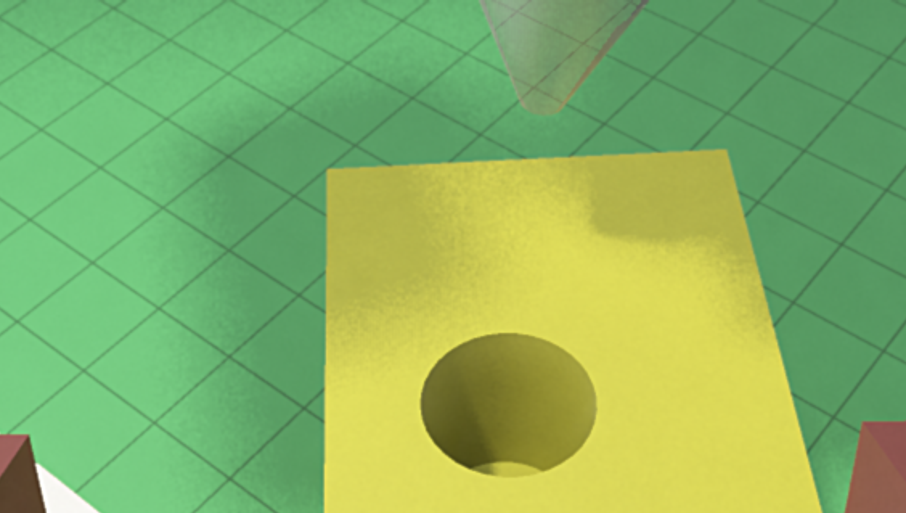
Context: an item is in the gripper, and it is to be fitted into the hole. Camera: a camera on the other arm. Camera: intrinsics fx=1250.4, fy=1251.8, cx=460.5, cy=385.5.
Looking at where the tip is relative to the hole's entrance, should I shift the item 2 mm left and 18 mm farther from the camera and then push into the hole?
No. That move goes the wrong way. Swing the item's top 4° left, pivoting on its tip. Move the item 2 mm left and 18 mm closer to the camera. Then slide it straight in.
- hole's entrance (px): (508, 402)
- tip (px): (541, 100)
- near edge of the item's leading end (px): (541, 115)
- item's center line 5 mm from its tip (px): (548, 59)
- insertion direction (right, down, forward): [0.01, 0.59, 0.81]
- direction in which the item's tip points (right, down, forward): [-0.07, 0.59, 0.80]
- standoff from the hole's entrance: 26 mm
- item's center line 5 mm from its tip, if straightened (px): (543, 59)
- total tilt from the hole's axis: 5°
